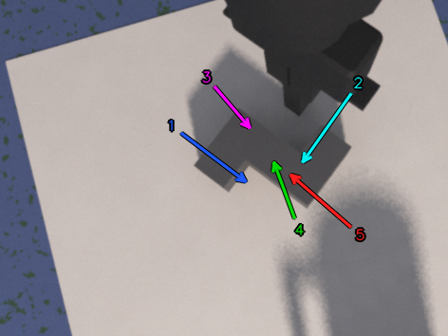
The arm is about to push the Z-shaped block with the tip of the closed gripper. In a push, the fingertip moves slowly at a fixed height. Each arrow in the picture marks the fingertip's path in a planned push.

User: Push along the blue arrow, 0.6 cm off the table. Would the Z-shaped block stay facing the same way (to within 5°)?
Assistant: No.
